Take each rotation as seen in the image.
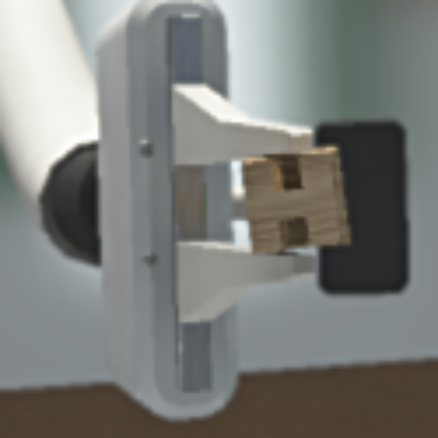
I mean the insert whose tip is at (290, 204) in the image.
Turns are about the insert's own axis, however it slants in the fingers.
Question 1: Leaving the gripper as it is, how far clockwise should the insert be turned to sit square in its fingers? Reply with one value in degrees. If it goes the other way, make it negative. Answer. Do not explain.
6

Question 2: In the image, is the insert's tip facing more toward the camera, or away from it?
Toward

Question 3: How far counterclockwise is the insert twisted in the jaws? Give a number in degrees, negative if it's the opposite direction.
6
